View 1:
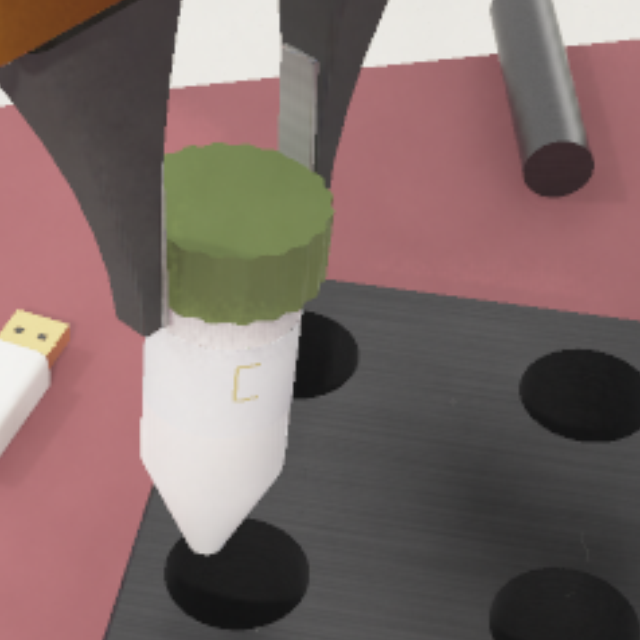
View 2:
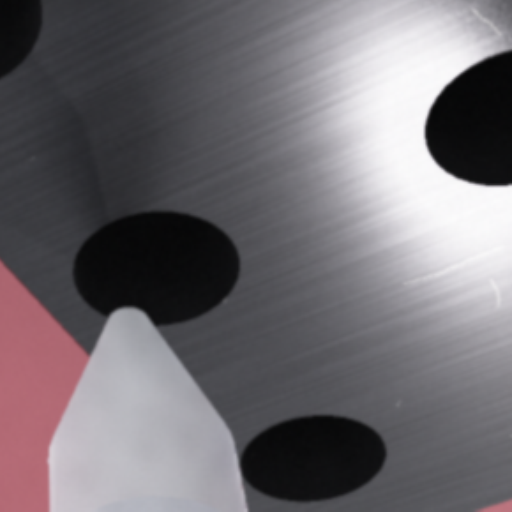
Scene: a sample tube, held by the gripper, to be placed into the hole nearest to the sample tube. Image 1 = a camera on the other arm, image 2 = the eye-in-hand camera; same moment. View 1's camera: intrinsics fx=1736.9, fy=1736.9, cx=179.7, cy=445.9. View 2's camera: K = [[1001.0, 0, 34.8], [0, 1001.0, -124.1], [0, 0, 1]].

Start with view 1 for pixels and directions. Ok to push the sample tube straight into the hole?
No. Tilt the sample tube's rear end 4° left and 4° to the near side, pivoting on its tip. Shift the sample tube 4.7 mm right and 1.0 mm to the near side. Then push it straight in.
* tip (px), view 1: (205,542)
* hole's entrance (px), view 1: (236,572)
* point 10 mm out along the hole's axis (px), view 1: (237,528)
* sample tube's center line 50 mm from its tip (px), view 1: (227,270)
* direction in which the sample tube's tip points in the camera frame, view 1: [-0.05, 0.74, 0.67]
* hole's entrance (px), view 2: (156,270)
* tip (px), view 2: (128,322)
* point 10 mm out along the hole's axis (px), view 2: (165,338)
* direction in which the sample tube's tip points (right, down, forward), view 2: [0.00, -0.39, 0.92]
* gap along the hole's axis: 5.8 mm
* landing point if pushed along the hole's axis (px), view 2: (124,284)
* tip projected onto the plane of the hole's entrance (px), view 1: (205,567)
